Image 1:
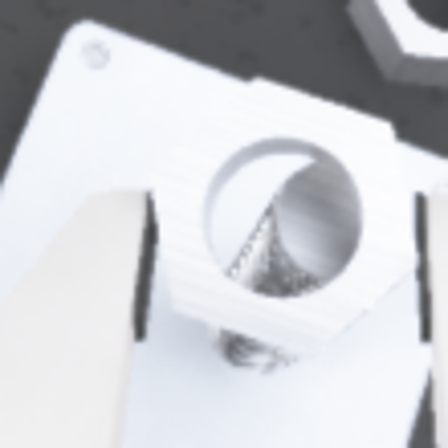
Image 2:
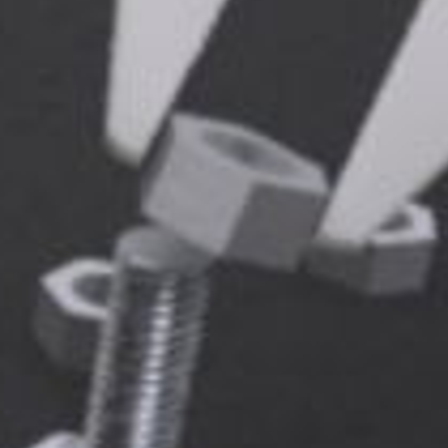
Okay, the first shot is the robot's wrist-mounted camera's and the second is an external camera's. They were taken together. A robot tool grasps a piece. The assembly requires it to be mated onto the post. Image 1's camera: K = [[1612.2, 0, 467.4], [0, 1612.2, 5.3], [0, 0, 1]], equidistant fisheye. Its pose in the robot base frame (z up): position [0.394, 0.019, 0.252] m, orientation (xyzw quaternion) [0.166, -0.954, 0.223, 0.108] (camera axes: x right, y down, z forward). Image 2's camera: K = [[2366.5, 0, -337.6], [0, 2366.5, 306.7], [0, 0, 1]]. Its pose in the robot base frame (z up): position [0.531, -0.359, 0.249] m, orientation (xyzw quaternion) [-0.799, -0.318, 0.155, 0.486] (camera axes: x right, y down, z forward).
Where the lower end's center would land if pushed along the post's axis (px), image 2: [210, 250]
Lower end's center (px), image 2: [215, 228]
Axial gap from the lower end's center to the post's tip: 0.41 cm
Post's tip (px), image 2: [166, 247]
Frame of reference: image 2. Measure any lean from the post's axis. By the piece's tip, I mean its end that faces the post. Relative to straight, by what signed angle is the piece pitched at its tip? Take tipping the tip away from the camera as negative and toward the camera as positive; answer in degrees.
+9.1°
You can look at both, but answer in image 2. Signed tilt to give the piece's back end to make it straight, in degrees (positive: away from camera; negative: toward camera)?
-9.1°
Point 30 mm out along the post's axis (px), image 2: [197, 77]
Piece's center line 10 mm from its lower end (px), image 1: [283, 220]
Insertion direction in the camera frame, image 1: [-0.28, 0.39, 0.88]
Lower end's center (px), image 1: [286, 228]
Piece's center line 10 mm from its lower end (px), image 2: [240, 173]
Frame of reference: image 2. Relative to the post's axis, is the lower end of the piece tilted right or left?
Left
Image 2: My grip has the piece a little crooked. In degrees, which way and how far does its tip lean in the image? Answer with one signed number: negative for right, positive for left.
12.9°
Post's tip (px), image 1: [338, 220]
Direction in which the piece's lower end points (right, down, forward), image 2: [-0.32, 0.87, 0.38]
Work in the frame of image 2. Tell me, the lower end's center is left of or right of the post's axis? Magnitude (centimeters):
Right, 0.71 cm
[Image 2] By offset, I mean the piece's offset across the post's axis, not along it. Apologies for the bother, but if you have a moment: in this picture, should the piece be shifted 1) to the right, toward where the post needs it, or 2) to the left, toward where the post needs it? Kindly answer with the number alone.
2
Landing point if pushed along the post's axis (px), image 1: [280, 238]
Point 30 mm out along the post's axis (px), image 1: [402, 138]
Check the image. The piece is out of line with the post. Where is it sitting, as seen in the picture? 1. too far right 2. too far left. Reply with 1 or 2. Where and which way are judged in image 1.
2
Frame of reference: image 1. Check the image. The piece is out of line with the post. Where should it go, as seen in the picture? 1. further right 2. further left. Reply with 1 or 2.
1
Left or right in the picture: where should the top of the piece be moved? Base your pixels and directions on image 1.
Right
